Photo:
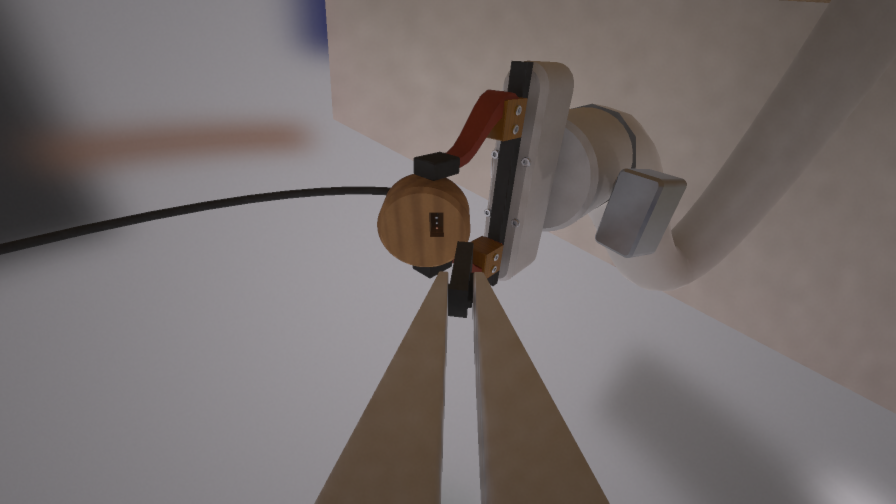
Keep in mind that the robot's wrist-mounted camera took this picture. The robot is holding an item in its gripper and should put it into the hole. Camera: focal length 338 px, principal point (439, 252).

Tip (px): (465, 253)
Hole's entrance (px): (436, 225)
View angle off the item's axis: 43 degrees
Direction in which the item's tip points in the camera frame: [0.16, -0.67, 0.72]
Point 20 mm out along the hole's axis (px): (433, 253)
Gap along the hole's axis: 27 mm
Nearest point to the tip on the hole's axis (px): (431, 266)
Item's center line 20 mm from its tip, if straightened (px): (466, 295)
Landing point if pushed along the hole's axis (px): (464, 213)

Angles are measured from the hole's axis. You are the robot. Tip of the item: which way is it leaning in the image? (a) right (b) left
a

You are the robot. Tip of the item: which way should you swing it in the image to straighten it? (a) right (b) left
b

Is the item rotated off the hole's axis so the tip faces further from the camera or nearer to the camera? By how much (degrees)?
Nearer, 8 degrees

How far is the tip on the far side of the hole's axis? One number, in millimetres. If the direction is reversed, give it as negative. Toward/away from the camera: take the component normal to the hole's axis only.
-6

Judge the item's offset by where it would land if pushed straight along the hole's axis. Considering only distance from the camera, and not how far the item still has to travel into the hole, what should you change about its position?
Move it farther from the camera

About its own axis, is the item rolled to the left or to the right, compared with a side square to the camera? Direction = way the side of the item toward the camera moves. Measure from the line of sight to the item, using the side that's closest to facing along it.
Left
